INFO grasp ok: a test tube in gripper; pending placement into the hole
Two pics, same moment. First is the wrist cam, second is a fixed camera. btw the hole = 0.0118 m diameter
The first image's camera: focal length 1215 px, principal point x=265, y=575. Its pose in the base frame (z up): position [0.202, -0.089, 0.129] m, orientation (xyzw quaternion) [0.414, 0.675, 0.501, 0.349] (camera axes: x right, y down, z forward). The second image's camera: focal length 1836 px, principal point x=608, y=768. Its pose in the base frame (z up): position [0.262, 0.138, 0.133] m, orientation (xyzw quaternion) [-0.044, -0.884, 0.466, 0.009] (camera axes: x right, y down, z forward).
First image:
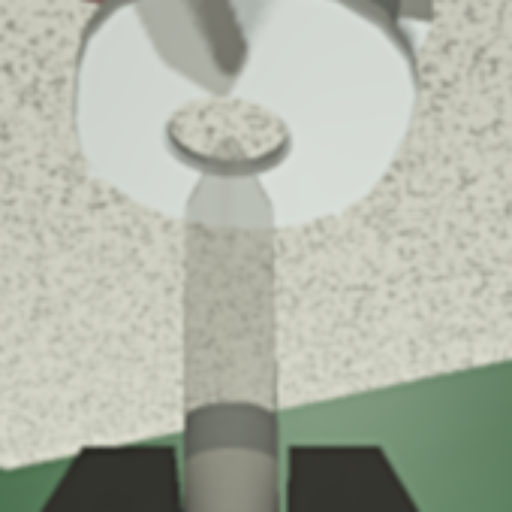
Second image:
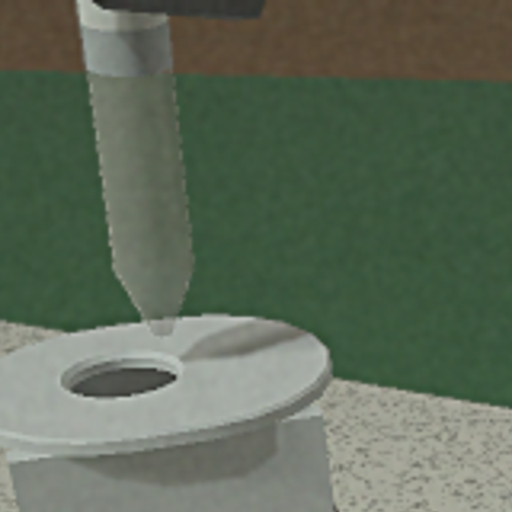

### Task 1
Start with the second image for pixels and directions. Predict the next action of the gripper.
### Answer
Swing the test tube's back end 2° left and 4° farther from the camera, pivoting on its tip. Shift the test tube 4.9 mm left. Then guide it straight in.

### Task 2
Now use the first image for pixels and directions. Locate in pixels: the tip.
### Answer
x=228, y=143

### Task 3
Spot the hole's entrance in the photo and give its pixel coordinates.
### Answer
x=226, y=139

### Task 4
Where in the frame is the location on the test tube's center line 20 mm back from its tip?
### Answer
x=230, y=337

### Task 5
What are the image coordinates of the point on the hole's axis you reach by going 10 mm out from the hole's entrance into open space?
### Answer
x=219, y=230

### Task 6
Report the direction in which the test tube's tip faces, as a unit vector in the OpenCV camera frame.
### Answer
[-0.02, -0.96, 0.28]

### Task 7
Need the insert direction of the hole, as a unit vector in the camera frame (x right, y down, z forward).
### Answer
[0.06, -0.97, 0.25]

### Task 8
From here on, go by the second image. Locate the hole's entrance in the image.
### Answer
x=122, y=373

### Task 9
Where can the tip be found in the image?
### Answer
x=162, y=332

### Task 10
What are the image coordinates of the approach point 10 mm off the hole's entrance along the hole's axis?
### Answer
x=105, y=282

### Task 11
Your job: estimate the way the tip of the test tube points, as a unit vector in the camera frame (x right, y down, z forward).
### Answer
[-0.03, 0.79, 0.61]

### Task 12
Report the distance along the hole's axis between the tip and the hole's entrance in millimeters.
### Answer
3.7 mm

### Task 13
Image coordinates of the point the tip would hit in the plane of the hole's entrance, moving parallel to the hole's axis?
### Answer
x=167, y=365

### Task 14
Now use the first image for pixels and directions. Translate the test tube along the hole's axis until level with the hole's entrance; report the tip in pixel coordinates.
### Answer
x=231, y=108

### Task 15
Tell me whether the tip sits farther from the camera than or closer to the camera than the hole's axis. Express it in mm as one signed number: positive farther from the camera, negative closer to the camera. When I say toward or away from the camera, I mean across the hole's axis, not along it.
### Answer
-4.9

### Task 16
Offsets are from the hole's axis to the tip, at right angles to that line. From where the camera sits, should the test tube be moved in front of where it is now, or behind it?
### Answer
behind

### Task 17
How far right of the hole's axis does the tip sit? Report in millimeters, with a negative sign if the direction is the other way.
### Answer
0.2

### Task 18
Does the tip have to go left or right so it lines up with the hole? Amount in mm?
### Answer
0.2 mm left
